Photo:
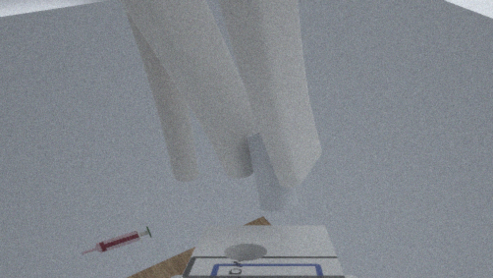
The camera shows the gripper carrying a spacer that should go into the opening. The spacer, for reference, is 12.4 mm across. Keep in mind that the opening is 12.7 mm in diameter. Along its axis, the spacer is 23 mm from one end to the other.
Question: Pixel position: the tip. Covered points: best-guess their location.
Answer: [278, 205]
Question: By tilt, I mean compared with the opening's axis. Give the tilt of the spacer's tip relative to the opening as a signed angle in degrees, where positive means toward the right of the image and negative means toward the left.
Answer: +9°
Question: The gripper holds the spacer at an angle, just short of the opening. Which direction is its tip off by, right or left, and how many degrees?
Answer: Right, 9 degrees
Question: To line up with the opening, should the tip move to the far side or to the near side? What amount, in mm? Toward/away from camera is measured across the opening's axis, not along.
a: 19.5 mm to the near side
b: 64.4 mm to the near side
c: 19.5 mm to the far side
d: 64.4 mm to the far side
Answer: a
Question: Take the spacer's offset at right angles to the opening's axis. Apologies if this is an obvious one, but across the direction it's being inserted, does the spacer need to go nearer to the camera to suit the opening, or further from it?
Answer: nearer
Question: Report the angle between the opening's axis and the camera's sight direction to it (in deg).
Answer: 67°
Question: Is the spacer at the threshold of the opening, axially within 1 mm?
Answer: No
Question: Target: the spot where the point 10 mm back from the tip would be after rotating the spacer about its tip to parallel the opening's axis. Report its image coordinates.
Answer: [278, 174]
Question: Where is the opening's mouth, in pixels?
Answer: [245, 251]
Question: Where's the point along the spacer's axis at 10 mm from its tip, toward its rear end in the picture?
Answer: [273, 174]
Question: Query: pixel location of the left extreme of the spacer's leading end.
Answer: [260, 208]
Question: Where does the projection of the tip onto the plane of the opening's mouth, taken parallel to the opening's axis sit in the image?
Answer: [278, 228]
